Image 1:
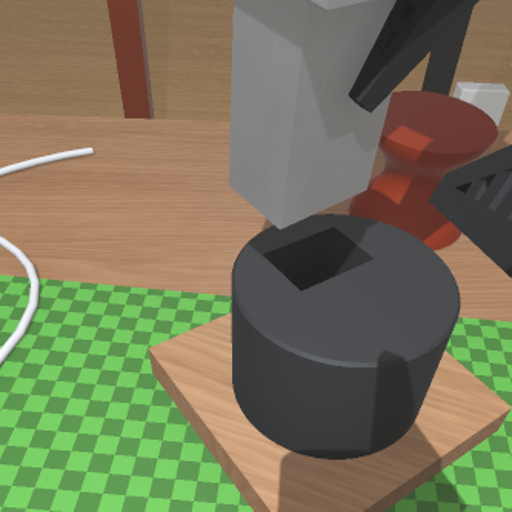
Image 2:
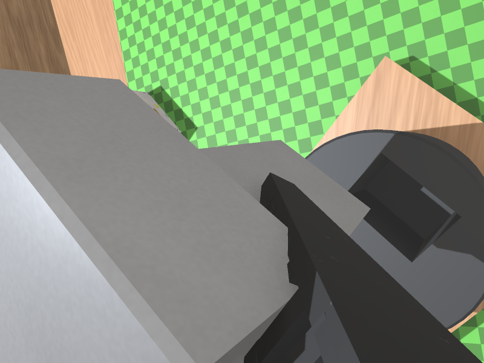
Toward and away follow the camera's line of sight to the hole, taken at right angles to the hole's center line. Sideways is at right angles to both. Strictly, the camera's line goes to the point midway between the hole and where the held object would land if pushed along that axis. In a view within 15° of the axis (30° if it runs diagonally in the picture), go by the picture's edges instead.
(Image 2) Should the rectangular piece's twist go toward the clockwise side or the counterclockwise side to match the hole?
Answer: clockwise
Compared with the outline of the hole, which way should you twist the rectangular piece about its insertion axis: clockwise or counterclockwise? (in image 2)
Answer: Twist it clockwise.
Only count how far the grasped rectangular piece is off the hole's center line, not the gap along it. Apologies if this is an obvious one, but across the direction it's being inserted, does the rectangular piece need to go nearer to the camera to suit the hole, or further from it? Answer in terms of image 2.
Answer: nearer
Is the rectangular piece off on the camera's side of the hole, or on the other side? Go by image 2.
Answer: the other side
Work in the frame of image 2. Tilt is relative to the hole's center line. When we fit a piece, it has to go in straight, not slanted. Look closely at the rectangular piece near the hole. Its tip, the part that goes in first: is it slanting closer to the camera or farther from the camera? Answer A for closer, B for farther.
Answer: A
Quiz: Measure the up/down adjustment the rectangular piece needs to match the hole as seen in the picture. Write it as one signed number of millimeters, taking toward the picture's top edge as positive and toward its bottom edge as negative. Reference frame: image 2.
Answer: -16.0 mm
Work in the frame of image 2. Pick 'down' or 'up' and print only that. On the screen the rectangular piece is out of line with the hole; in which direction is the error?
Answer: up
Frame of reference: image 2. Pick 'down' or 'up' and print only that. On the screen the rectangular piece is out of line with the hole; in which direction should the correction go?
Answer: down
